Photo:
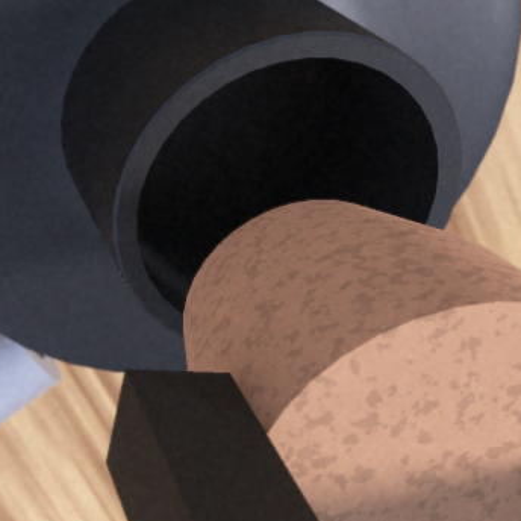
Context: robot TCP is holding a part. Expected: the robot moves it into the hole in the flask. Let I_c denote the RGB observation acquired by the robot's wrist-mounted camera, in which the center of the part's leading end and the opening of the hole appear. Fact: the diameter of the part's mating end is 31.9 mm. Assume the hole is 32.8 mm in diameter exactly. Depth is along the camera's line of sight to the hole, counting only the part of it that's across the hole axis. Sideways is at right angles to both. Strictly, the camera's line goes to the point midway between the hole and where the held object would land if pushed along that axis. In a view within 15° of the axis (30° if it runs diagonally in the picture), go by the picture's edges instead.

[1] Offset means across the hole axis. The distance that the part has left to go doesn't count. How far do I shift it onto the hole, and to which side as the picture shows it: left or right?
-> 6 mm to the right
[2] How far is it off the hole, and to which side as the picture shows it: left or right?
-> 6 mm to the left
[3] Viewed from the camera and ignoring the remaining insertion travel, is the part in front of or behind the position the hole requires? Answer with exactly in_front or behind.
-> behind
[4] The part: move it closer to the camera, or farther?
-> Closer
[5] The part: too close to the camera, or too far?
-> Too far
